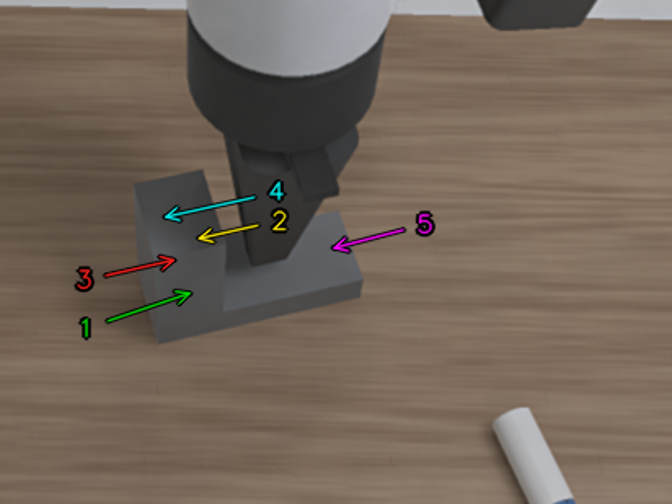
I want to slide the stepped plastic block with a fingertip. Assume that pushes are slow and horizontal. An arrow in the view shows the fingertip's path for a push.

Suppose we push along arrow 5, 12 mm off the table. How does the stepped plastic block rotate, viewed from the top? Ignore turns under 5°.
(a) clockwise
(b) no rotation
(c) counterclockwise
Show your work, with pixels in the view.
The push goes from (403, 229) to (334, 247).
In the view, it goes mostly left.
The center of mass is at (213, 262). Projected to the push's height, it's at (213, 280).
The push's line passes through the center of mass.
Pushing left, through the center of mass, slides it with almost no turn.
Answer: b
